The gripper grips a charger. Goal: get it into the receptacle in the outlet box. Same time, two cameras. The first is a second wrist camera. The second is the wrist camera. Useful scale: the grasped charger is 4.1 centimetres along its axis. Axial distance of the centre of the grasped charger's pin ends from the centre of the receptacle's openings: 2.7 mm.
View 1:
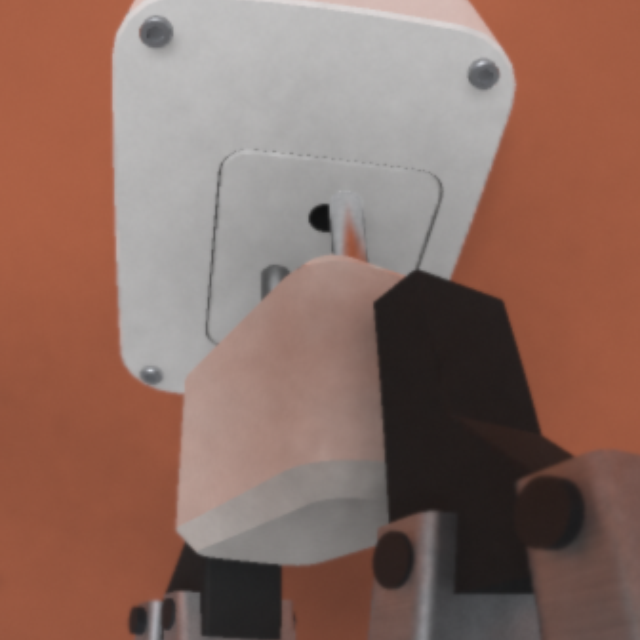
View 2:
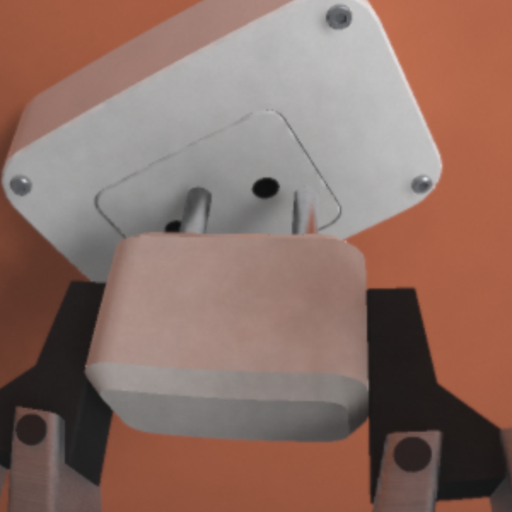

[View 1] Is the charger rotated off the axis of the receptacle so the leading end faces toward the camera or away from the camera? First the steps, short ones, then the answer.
Leading end at (308, 237)
30 mm back along its center line: (313, 443)
If it were straight, that would be at (315, 410)
The difference has a component of 40.3 px away from the camera
At about 5.21 px/mm, that's 40.3 / 5.21 = 7.7 mm
Its tail end leans asin(7.7 / 30) = 15° that way, so its leading end points toward the camera
=> toward

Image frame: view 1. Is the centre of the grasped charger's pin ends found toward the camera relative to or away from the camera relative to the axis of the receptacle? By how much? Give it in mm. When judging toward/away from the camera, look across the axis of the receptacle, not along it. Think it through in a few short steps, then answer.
View 1: leading end at (308, 237), receptacle at (315, 268)
View 2: leading end at (252, 193), receptacle at (220, 209)
Let g be the gap along the axis, d the offset away from view 1's camera, and s the offset to the right in view 1
s ≈ -0.8 mm
In view 1 it looks -4.4 mm out along the axis: 0.65 g + 0.76 d = -4.4
In view 2 it looks 5.9 mm across the axis (right is positive): -0.79 d + 0.62 s = 5.9
Solving: g = 2.7 mm, d = -8.1 mm
=> toward, 8.1 mm

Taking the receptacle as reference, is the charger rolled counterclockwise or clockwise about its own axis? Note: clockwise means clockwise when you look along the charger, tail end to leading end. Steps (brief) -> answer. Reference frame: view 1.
Across its leading end, its midline runs from (295, 233) to (321, 241)
Matched to the receptacle, that would run from (293, 236) to (323, 238)
So it's rolled about 21° clockwise
=> clockwise

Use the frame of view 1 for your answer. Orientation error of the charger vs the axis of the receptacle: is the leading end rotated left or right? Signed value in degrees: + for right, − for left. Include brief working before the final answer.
Leading end at (308, 237)
30 mm back along its center line: (313, 443)
If it were straight, that would be at (315, 410)
The difference has a component of 3.3 px left
At about 8.86 px/mm, that's 3.3 / 8.86 = 0.4 mm
Its tail end leans asin(0.4 / 30) = 1° that way, so its leading end points right
=> 1

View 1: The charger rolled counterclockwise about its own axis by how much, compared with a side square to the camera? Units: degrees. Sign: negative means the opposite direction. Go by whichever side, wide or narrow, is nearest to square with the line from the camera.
-32
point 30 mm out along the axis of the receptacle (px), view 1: (323, 433)
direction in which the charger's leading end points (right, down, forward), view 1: [0.02, -0.87, 0.50]
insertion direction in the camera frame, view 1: [0.04, -0.71, 0.70]
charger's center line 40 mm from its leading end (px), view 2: (227, 411)
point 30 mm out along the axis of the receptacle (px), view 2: (236, 343)
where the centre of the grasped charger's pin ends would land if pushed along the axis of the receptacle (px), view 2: (251, 183)
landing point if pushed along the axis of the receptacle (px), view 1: (307, 225)

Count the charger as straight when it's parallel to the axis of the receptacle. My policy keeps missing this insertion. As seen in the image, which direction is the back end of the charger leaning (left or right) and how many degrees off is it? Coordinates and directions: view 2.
Left, 13 degrees

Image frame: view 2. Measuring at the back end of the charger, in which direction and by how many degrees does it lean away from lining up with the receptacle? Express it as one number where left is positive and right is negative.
+13°
